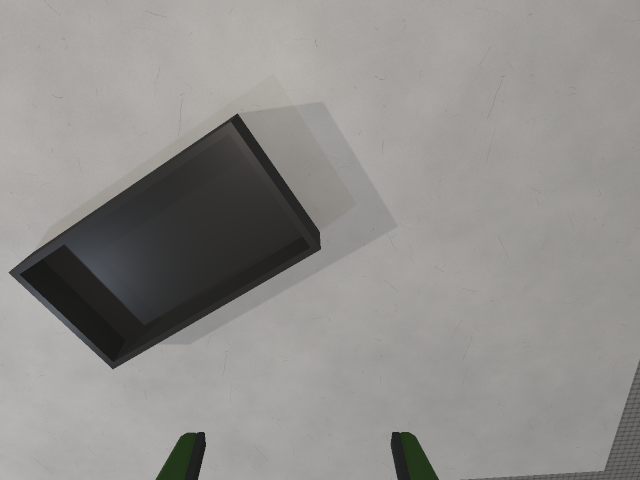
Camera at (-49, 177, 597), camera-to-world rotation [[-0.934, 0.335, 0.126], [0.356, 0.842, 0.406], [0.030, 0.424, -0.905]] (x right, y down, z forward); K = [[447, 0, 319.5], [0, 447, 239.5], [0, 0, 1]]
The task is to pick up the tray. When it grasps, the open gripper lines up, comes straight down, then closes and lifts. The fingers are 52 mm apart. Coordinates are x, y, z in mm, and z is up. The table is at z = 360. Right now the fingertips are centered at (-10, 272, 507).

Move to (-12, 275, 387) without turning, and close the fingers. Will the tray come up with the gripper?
No.

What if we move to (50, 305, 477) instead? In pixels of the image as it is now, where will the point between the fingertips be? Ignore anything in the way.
(190, 473)

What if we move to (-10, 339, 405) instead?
(347, 365)
